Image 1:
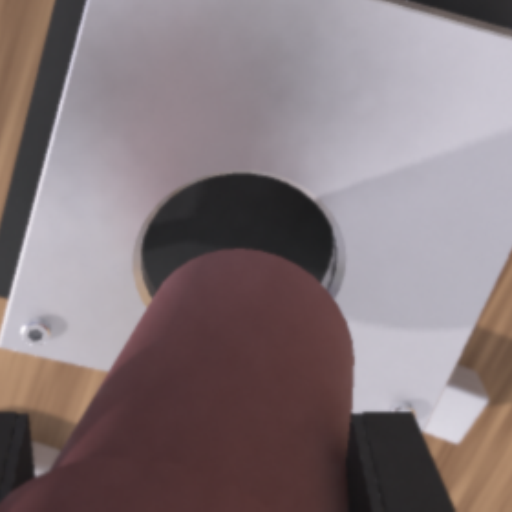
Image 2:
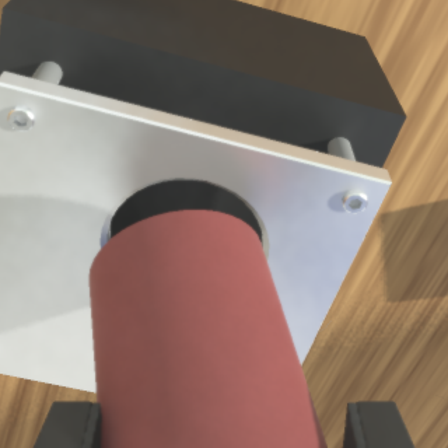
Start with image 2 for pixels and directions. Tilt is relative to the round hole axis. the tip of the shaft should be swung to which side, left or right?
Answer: right

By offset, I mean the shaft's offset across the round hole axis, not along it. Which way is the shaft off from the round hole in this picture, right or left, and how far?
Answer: Left, 0.9 mm

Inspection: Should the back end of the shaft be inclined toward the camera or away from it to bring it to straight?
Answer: The back end should be inclined 11° toward the camera.

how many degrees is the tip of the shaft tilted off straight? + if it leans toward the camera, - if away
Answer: +11°

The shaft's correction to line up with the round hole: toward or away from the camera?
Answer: Away

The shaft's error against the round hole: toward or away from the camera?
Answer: Toward
